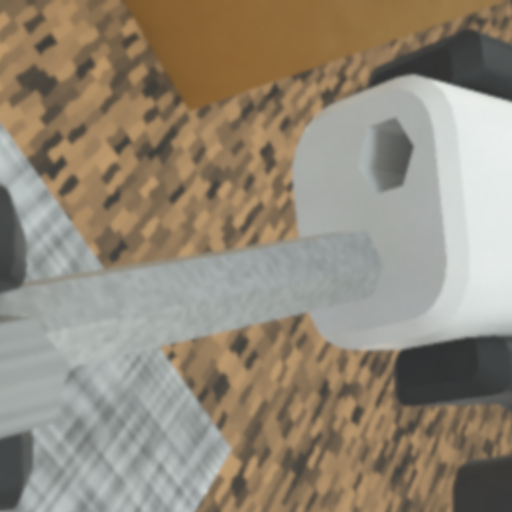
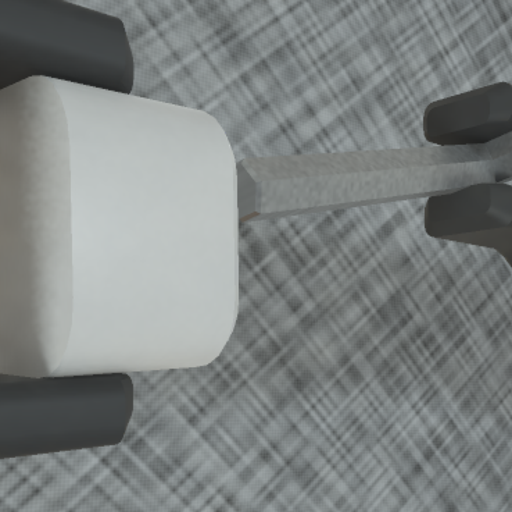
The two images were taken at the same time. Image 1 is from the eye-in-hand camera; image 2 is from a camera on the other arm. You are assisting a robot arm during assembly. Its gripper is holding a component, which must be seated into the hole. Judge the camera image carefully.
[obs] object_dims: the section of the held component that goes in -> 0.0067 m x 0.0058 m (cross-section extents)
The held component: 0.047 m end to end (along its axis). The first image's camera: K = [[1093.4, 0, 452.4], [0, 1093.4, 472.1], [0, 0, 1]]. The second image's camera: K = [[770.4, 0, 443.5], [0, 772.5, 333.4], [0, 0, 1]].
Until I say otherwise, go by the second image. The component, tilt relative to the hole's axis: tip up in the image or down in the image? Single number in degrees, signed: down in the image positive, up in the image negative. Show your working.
Tip at (240, 191)
30 mm back along its center line: (427, 172)
If it were straight, that would be at (429, 216)
The difference has a component of 44.0 px up in the image
At about 7.68 px/mm, that's 44.0 / 7.68 = 5.7 mm
Its tail end leans asin(5.7 / 30) = 11° that way, so its tip points down in the image
So: 11

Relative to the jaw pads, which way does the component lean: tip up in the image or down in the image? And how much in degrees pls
down, 14°

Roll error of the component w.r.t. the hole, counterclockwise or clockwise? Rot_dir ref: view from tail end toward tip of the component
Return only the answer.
clockwise

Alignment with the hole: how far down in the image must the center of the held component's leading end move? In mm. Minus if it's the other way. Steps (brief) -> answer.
Tip at (240, 191), hole at (200, 291)
Gap along the axis ≈ 4.9 mm
Pushed straight in, it lands at (198, 185)
Its miss has a component of 105.5 px up in the image
Scale that way ≈ 10.3 px/mm
Offset = 105.5 / 10.3 = 10.2 mm
So: 10.2

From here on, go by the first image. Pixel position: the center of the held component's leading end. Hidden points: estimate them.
(358, 263)

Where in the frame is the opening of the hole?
(385, 156)

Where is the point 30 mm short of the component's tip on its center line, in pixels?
(70, 319)

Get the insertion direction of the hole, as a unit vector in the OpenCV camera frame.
[0.64, -0.09, 0.76]

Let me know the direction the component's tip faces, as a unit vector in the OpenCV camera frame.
[0.61, -0.27, 0.75]

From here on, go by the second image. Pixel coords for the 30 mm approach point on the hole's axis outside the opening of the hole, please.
(406, 294)

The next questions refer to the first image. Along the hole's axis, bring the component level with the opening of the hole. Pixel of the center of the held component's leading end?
(395, 266)

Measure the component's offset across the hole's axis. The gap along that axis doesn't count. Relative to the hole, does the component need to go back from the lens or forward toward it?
Back from the lens, 3.0 mm.

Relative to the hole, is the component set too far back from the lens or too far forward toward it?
Too far forward toward the lens, 3.0 mm.
